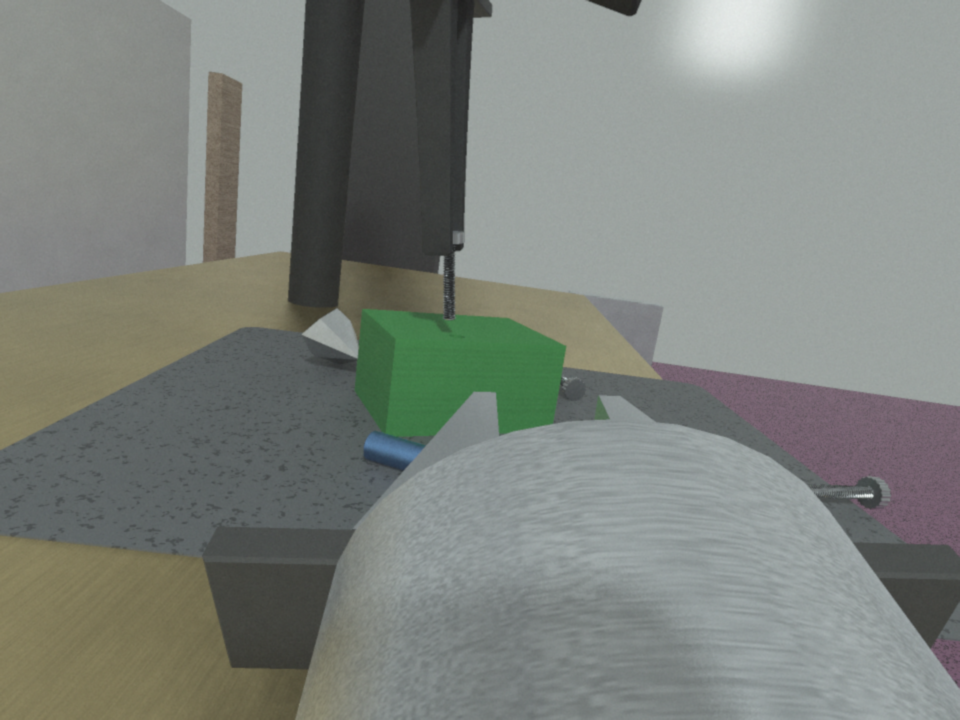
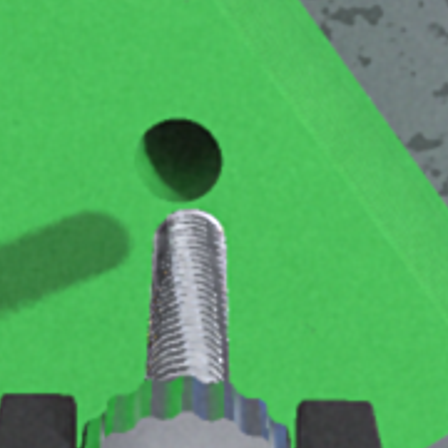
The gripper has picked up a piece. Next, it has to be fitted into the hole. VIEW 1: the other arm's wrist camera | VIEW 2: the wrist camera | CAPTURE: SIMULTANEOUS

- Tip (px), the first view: (449, 319)
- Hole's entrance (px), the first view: (457, 336)
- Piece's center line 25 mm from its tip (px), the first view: (449, 266)
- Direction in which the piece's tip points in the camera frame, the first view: [-0.02, 0.96, 0.28]
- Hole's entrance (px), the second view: (178, 160)
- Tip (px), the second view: (189, 240)
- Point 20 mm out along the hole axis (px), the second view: (154, 232)
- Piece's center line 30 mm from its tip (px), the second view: (186, 427)
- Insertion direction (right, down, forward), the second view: [0.11, -0.25, 0.96]
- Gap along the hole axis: 7.9 mm
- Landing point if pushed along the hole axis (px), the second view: (197, 211)
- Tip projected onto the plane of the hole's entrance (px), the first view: (447, 335)

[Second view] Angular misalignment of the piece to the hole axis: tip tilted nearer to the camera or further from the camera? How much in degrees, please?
Nearer, 5°

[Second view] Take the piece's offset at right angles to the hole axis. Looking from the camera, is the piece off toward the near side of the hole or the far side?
Far side

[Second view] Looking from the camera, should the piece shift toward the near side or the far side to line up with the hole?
Near side

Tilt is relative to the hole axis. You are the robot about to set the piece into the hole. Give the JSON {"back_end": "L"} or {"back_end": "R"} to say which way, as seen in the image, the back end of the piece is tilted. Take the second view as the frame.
{"back_end": "R"}

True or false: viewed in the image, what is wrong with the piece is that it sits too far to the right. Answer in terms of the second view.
True

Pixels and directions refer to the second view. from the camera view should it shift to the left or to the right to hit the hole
to the left
